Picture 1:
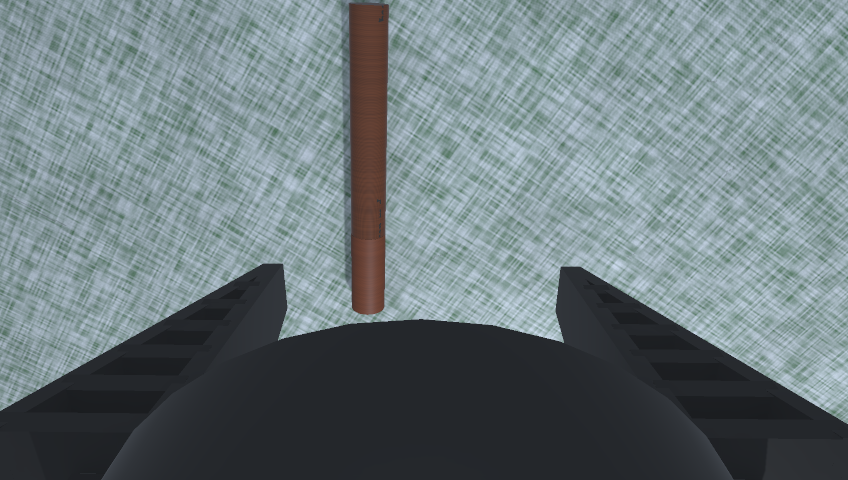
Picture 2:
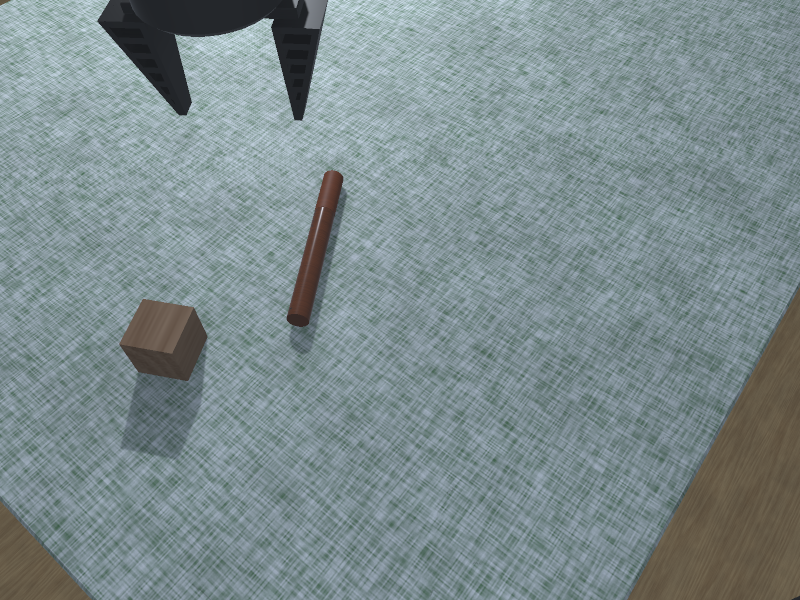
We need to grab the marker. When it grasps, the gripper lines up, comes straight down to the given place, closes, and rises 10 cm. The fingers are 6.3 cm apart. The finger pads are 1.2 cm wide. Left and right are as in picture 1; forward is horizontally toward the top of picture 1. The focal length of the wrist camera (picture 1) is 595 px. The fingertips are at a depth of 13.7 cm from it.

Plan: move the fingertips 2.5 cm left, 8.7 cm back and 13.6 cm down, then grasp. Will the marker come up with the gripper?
Yes

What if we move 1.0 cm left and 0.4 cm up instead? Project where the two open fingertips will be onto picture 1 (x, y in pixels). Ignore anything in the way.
(236, 295) and (516, 297)

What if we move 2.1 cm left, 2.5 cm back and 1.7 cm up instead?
(184, 424) and (467, 427)

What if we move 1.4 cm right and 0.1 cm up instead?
(345, 289) and (621, 292)

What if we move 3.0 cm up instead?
(250, 366) and (591, 369)

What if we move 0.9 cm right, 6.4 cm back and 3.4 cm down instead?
(352, 405) and (544, 407)

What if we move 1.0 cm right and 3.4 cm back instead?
(336, 401) and (583, 404)

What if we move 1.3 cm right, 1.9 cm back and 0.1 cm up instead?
(346, 356) and (605, 358)
